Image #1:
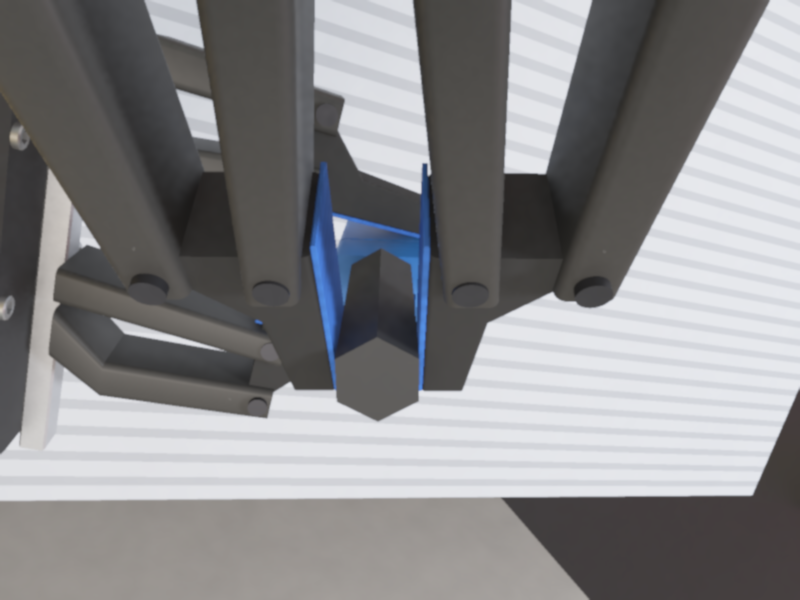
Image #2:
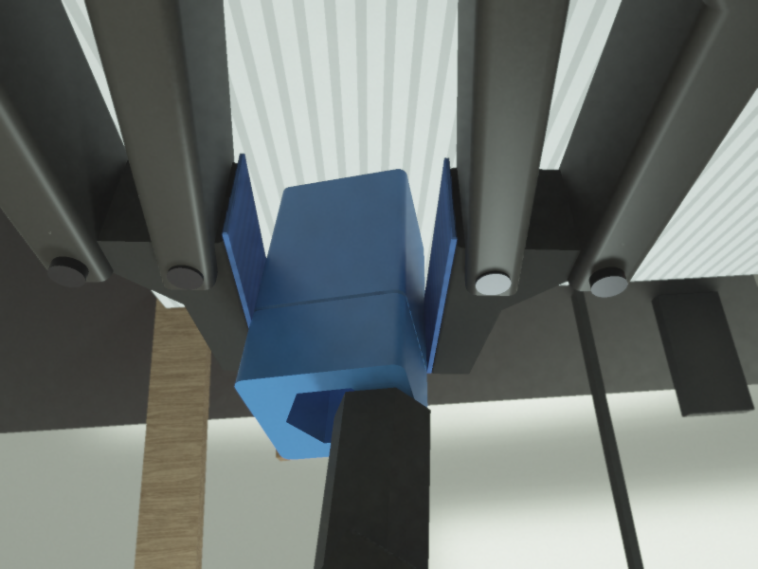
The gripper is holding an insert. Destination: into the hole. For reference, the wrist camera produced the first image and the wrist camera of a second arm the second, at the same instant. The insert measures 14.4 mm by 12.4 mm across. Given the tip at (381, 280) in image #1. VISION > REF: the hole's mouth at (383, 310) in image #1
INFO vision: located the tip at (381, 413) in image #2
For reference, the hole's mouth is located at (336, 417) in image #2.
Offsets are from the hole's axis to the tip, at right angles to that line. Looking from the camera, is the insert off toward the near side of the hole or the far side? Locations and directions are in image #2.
Near side
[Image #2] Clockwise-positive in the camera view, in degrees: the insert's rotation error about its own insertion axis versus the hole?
-2°
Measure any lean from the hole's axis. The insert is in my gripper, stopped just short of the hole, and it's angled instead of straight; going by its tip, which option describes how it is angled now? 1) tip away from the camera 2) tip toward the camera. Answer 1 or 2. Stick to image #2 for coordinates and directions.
2
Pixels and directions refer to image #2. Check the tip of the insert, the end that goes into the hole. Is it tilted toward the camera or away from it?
Toward the camera
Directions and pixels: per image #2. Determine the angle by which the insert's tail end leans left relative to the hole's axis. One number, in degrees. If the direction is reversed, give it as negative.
2
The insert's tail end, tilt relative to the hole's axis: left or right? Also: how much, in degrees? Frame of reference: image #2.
2° left
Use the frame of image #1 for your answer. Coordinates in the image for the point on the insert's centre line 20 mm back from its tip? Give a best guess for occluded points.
(379, 319)
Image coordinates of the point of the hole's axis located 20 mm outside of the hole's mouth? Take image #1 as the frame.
(379, 349)
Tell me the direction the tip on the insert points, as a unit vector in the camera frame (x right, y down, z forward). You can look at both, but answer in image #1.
[-0.01, -0.39, 0.92]
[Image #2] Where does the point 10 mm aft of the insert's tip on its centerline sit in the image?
(376, 479)
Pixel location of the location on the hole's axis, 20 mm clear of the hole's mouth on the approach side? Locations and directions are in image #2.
(322, 556)
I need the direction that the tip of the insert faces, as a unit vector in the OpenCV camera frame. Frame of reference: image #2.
[0.07, -0.74, 0.67]
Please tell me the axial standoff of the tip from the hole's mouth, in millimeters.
0.4
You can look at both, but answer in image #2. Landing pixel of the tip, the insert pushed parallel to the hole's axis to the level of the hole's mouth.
(381, 410)
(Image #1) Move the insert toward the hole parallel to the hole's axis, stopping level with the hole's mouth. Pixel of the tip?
(381, 280)
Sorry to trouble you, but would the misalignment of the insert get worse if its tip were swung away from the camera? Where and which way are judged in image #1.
No
